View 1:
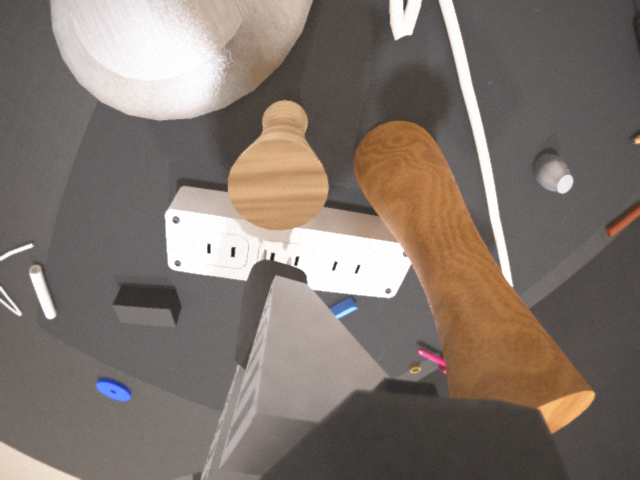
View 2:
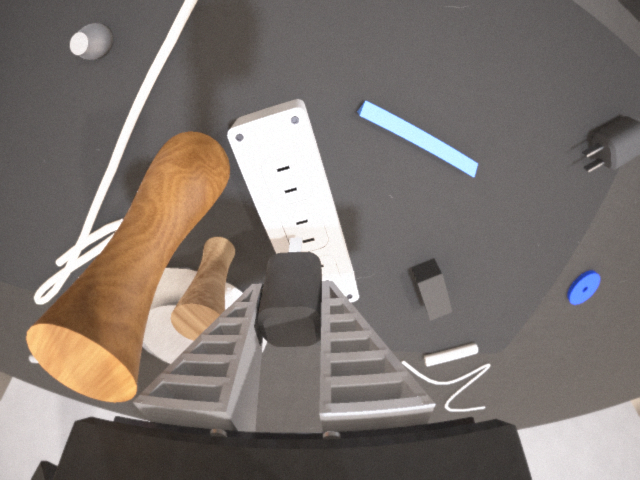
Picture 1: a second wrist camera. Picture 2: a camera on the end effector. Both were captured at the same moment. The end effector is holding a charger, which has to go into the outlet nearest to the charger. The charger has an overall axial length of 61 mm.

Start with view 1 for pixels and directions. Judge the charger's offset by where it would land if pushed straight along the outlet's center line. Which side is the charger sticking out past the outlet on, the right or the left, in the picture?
left
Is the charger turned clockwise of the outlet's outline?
Yes.
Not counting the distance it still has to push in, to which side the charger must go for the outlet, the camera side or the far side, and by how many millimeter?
To the far side, 6 mm.
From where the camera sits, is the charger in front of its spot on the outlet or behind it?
in front
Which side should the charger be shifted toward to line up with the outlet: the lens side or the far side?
the far side
